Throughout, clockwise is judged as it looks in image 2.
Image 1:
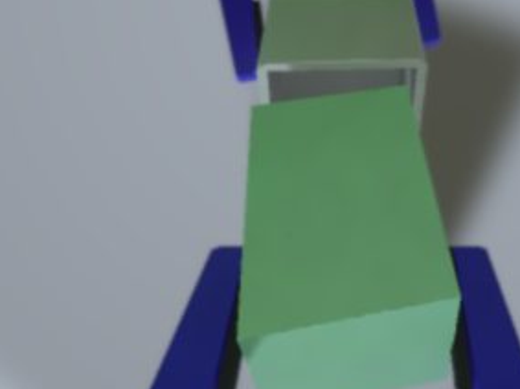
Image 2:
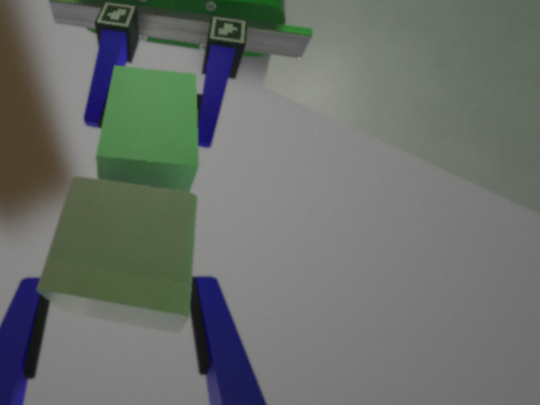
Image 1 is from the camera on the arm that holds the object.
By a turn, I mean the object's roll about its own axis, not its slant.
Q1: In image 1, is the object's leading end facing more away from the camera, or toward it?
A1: Away
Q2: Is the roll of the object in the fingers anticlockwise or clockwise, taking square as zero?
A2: Clockwise
